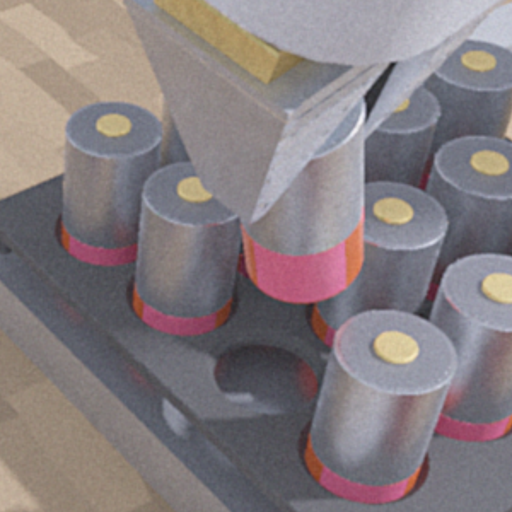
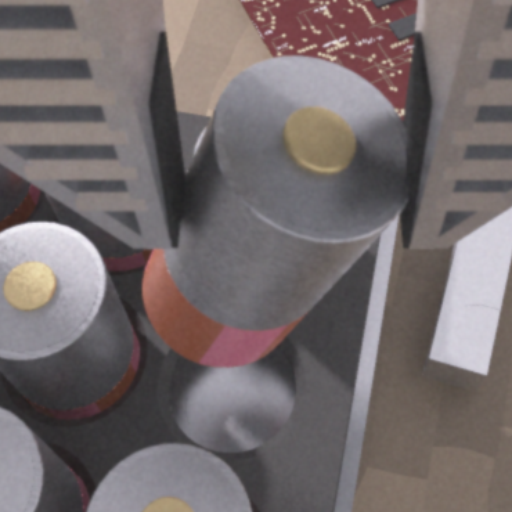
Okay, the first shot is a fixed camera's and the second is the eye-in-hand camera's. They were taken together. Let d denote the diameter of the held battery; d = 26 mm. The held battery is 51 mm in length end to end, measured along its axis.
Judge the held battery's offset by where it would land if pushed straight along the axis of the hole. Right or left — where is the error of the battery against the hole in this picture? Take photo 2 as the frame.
Right
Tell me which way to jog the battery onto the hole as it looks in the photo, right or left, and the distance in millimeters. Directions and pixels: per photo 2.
Left, 1.0 millimeters
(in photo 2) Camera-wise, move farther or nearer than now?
Nearer
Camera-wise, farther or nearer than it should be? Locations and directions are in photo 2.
Farther
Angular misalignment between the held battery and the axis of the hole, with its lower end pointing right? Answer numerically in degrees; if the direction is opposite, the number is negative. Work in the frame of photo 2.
-17.2
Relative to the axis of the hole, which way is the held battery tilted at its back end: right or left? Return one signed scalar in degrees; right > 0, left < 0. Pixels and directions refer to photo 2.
+17.2
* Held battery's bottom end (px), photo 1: (303, 256)
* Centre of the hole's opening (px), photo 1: (267, 369)
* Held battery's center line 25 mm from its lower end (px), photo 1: (299, 188)
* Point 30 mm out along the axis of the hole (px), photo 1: (284, 282)
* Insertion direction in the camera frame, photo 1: [0.03, 0.69, 0.72]
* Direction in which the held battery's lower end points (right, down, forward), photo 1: [0.26, 0.50, 0.82]
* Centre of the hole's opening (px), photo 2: (231, 384)
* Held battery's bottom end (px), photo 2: (219, 292)
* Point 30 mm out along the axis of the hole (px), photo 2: (221, 334)
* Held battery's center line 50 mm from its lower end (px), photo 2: (317, 142)
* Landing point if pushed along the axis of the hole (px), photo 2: (233, 368)
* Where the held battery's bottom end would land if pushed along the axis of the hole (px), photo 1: (277, 377)
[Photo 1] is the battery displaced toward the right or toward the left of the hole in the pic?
toward the right
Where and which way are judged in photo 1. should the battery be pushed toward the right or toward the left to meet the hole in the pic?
toward the left
